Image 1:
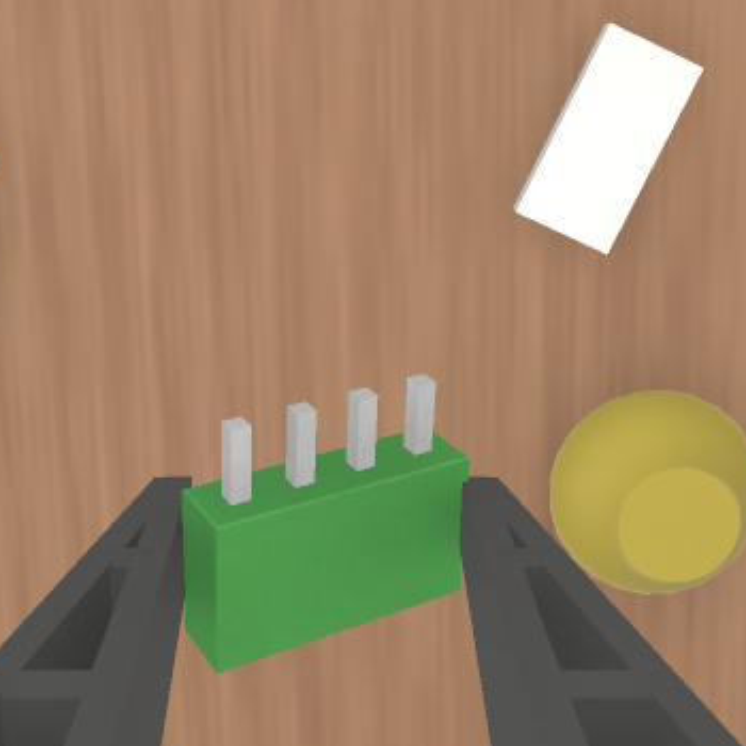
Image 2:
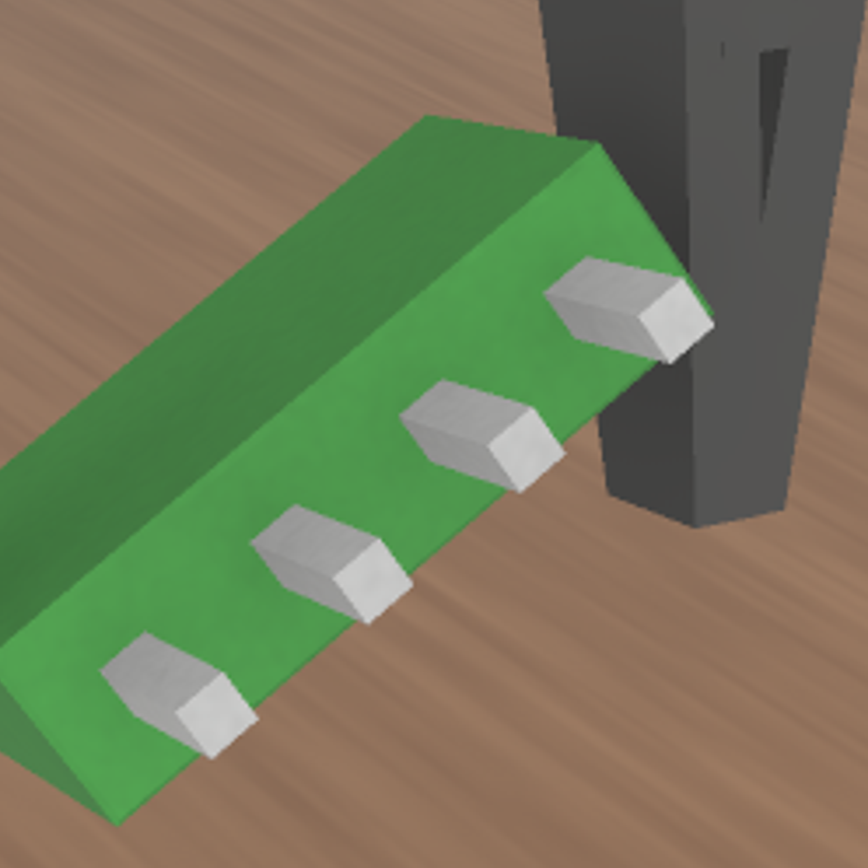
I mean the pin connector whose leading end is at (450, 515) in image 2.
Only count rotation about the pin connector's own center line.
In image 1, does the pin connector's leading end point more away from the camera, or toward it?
toward
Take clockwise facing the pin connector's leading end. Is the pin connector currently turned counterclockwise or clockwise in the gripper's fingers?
counterclockwise
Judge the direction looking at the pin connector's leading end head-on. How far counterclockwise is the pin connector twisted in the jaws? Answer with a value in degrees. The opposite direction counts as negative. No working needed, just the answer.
30
